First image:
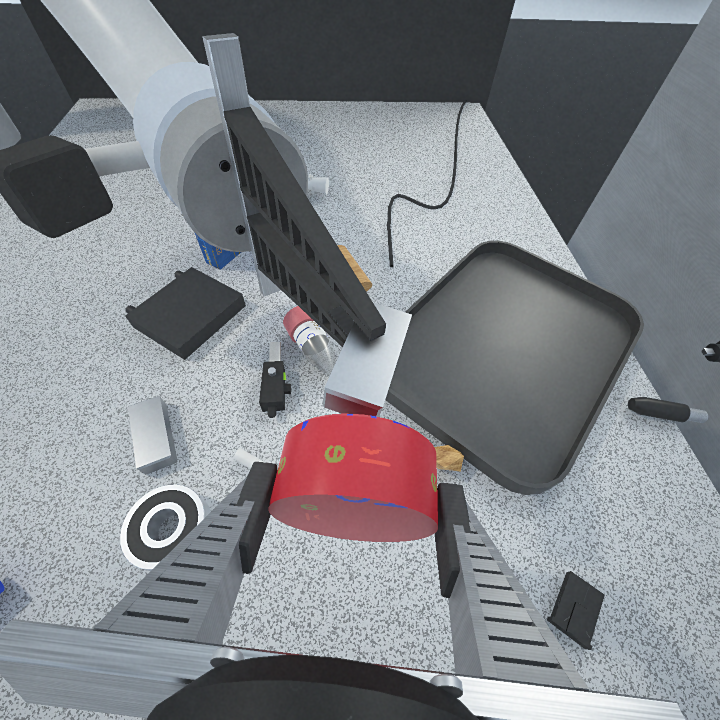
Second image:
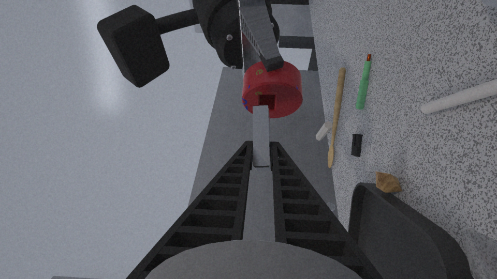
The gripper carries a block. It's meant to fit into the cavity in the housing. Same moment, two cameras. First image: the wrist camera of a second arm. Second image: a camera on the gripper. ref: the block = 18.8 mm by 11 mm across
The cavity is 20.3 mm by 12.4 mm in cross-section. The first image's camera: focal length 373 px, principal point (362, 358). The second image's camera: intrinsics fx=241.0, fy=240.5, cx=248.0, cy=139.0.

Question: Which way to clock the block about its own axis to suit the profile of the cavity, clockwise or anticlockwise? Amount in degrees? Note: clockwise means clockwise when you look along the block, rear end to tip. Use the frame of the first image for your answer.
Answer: Clockwise, 5°

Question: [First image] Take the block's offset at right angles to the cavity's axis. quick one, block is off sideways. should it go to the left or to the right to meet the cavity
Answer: to the right

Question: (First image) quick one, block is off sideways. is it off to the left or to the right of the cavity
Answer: to the left

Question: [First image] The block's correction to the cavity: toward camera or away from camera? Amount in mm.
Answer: Away from camera, 4.1 mm.

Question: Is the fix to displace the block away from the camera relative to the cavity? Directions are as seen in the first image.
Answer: Yes

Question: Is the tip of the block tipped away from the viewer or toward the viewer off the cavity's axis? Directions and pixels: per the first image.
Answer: Toward

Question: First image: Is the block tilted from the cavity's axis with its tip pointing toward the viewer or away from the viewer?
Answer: Toward

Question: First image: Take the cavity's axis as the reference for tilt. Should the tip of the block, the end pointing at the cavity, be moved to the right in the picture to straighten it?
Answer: Yes

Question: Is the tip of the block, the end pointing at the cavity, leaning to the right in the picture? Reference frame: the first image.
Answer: No

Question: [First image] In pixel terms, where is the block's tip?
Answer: (350, 408)

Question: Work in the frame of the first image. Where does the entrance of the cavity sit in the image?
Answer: (362, 443)

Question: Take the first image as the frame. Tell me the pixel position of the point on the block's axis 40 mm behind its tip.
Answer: (382, 324)

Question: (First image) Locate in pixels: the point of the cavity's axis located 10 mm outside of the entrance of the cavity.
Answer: (365, 415)

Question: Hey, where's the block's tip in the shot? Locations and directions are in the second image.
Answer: (261, 109)

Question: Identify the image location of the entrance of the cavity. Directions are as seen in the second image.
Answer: (267, 103)

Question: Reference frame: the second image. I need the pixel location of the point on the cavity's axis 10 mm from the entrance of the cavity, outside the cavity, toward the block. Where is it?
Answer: (266, 114)

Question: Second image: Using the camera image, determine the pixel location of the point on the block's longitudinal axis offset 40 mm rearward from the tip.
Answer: (262, 162)

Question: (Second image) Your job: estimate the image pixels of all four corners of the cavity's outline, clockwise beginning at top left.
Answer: (259, 95), (276, 95), (274, 110), (259, 110)

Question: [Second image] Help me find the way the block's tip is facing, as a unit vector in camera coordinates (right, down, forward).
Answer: [0.00, -0.96, 0.27]

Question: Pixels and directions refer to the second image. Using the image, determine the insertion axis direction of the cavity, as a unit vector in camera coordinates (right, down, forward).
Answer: [0.06, -0.89, 0.45]

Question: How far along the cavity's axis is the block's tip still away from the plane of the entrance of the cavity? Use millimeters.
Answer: 9.3 mm

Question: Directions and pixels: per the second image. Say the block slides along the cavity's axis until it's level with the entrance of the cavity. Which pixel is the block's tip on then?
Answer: (261, 99)

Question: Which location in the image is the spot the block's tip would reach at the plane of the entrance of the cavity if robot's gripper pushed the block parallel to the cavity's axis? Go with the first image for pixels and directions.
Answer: (346, 436)

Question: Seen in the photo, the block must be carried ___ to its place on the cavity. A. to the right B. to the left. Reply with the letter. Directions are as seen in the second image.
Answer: A

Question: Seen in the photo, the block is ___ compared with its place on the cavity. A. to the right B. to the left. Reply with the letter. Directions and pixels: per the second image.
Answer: B
